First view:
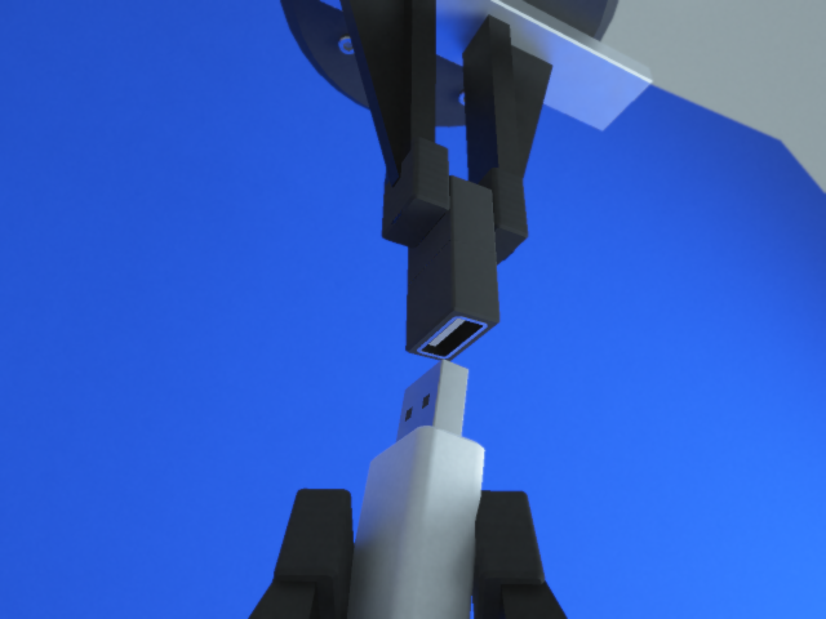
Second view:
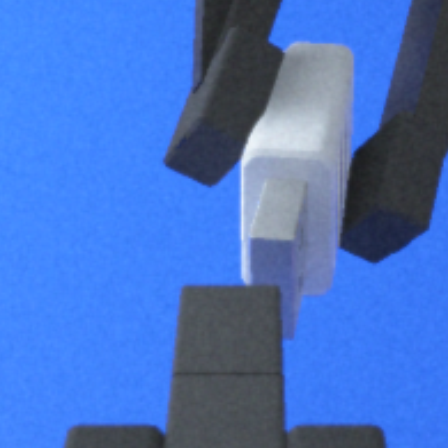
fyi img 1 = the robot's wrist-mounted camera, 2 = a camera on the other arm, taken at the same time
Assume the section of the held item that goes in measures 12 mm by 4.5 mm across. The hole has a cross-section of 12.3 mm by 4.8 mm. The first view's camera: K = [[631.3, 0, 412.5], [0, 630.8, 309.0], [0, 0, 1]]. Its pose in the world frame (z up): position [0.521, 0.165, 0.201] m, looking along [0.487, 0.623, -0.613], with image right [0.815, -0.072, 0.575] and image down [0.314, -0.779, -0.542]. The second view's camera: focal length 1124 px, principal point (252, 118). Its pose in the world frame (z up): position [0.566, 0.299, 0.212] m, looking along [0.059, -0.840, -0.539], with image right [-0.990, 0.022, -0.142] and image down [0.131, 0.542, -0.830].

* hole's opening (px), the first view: (450, 338)
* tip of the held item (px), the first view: (435, 379)
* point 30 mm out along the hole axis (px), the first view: (454, 530)
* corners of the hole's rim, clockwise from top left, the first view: (419, 350), (457, 317), (484, 325), (445, 357)
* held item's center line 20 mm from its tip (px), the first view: (416, 510)
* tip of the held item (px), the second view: (271, 289)
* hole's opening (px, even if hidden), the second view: (231, 357)
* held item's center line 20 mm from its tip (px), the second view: (295, 191)
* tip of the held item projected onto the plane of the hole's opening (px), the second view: (272, 342)
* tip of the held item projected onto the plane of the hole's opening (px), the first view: (435, 328)
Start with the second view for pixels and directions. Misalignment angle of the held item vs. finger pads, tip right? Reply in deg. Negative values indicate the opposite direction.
-7
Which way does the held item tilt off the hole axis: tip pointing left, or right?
left
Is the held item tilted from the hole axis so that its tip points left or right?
left
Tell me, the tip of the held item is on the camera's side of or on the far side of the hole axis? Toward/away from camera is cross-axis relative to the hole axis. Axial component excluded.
camera's side
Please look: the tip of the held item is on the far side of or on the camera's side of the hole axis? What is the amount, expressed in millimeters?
2 mm to the camera's side
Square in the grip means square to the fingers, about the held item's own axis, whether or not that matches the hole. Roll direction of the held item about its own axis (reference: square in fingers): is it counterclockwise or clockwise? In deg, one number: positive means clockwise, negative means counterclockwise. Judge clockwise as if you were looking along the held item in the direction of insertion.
+29
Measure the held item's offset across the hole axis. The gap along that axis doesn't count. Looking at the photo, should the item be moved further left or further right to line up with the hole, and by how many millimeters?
Further left, 4 mm
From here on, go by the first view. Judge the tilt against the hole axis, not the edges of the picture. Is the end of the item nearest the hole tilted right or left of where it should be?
right
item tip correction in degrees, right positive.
-7
